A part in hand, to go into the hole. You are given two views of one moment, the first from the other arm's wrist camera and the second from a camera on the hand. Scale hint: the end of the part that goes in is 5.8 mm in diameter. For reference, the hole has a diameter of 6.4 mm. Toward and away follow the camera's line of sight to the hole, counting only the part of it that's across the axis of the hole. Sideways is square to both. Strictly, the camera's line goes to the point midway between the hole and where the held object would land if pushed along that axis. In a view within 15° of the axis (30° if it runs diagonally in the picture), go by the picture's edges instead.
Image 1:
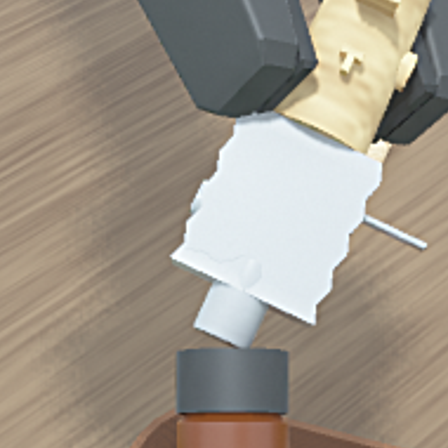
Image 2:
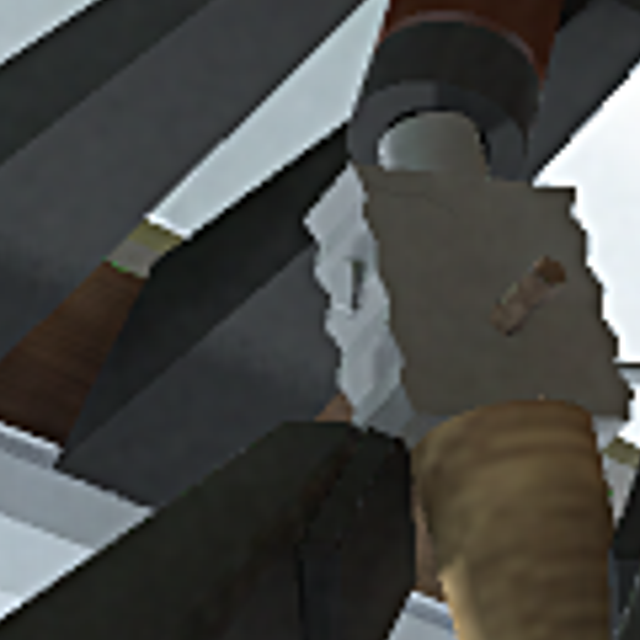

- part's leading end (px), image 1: (220, 339)
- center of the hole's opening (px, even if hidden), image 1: (232, 352)
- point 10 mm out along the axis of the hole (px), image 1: (232, 245)
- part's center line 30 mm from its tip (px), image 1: (354, 50)
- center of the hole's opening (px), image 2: (436, 147)
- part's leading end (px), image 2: (428, 138)
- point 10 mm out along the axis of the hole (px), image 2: (404, 263)
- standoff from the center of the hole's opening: 1.3 mm
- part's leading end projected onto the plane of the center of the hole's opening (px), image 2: (432, 124)
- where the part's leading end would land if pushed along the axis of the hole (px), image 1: (220, 353)

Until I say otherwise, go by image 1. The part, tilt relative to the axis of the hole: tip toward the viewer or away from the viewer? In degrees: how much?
away, 1°

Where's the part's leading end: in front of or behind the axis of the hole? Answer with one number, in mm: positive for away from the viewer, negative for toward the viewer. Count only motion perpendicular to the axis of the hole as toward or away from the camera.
1.5

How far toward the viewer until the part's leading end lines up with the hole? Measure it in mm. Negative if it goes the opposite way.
1.5

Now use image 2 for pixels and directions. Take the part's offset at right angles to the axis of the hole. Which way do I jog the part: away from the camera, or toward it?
away

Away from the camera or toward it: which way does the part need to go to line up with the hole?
away
